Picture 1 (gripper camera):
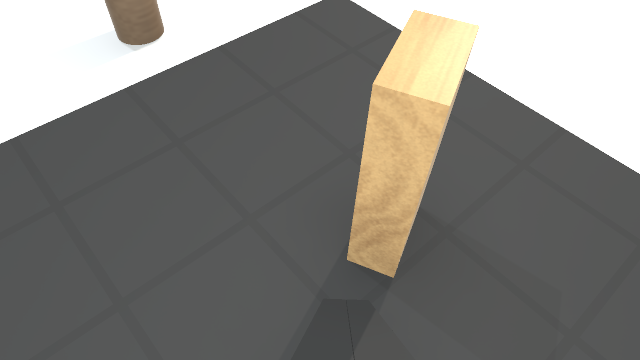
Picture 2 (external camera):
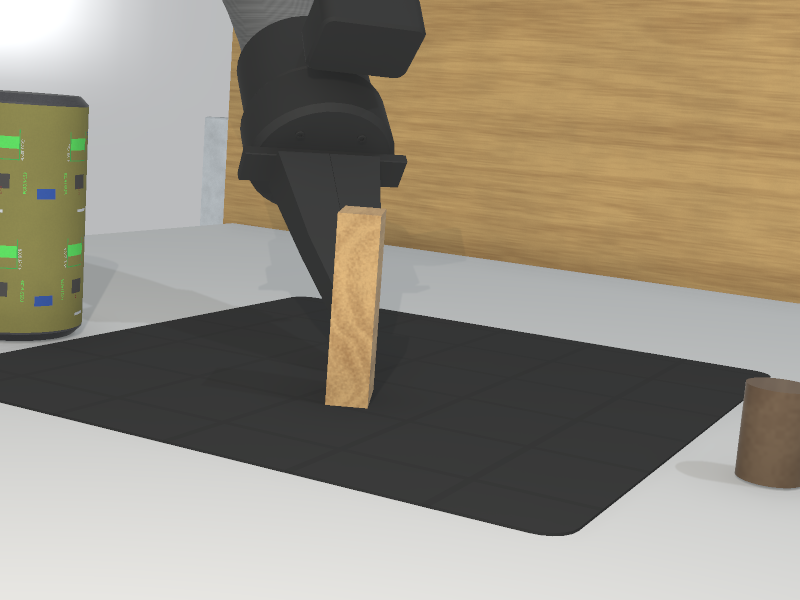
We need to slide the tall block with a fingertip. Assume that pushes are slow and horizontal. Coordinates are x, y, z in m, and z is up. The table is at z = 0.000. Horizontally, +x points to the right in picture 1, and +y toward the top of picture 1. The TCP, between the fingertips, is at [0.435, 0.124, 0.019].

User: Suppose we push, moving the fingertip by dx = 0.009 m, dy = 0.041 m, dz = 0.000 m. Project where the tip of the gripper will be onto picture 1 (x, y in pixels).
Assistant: [365, 209]

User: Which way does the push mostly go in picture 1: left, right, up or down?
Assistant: up

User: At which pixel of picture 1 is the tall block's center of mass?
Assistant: [402, 161]

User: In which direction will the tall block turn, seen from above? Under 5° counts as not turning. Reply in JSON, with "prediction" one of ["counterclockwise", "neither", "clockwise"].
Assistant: {"prediction": "clockwise"}

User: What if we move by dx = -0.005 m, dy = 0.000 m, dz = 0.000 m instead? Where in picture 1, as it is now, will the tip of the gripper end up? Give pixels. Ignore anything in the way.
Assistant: [329, 319]
